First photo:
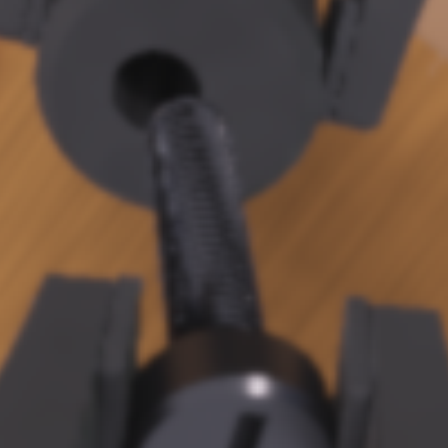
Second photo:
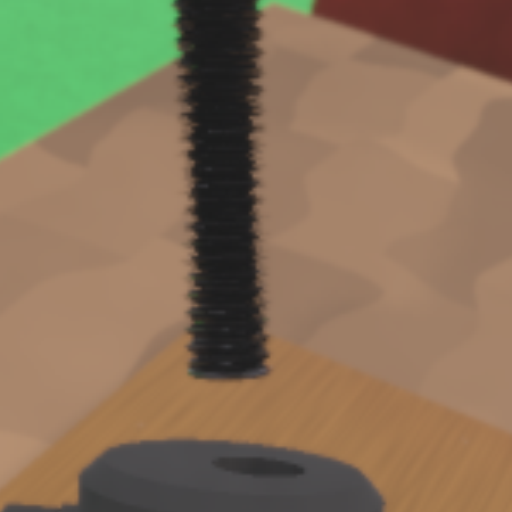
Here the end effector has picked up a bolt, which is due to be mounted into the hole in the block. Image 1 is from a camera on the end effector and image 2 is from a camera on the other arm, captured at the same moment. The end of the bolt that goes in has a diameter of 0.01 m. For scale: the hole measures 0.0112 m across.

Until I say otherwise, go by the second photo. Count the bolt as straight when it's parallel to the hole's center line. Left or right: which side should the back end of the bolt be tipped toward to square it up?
Right
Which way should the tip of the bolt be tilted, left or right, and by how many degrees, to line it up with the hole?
Left, 6.1 degrees
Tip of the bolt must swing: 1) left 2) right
1
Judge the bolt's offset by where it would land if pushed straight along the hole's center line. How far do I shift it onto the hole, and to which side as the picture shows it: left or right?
4 mm to the right
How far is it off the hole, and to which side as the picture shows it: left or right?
4 mm to the left
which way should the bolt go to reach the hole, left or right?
right
